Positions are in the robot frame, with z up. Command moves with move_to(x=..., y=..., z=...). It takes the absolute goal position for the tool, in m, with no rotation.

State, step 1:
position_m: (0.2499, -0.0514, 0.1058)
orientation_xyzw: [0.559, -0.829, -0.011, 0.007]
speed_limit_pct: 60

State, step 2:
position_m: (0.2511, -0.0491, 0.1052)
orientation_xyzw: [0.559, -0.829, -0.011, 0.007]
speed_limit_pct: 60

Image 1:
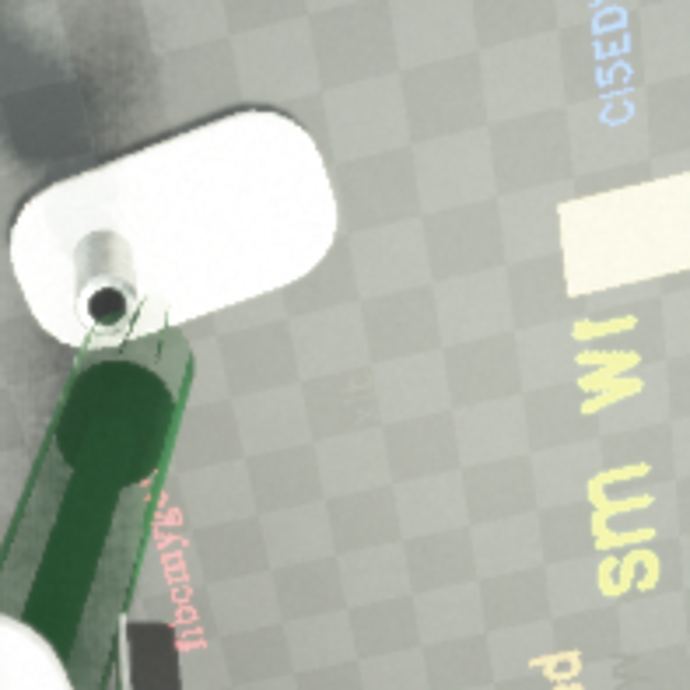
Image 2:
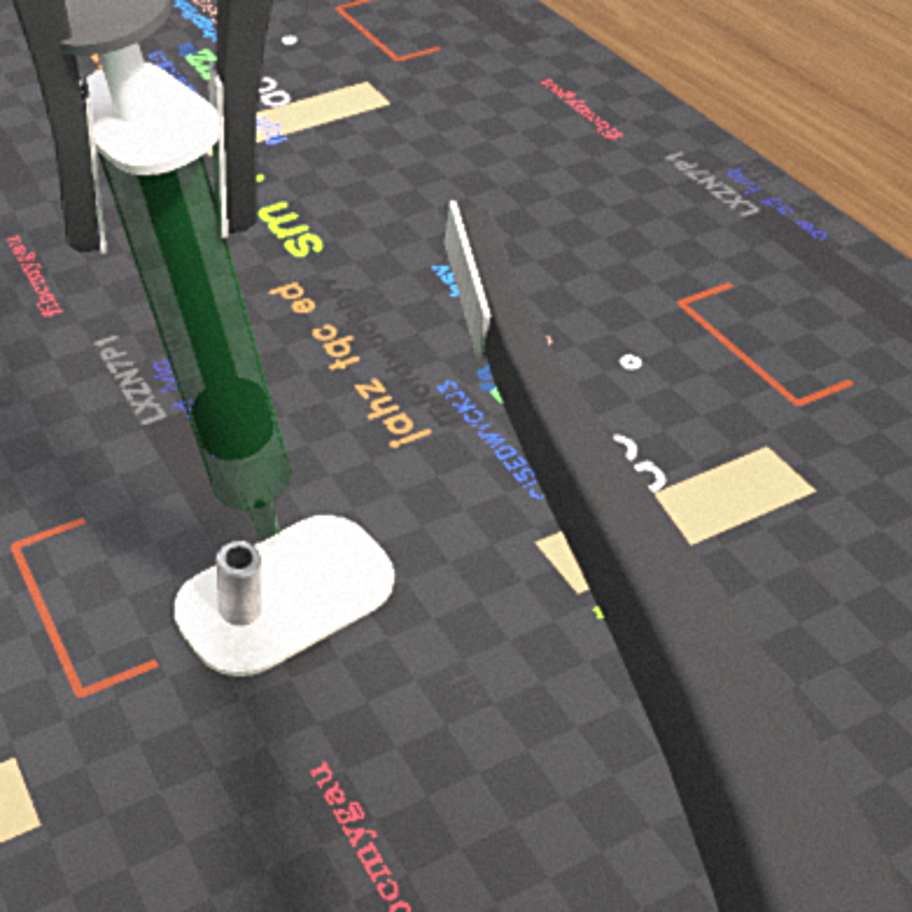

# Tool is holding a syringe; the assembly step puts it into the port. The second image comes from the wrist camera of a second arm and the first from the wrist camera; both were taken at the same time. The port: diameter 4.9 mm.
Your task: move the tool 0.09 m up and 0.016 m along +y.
move_to(x=0.2511, y=-0.0331, z=0.1952)
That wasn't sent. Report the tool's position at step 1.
(0.2499, -0.0514, 0.1058)
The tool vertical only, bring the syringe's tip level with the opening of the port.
move_to(x=0.2511, y=-0.0491, z=0.1028)
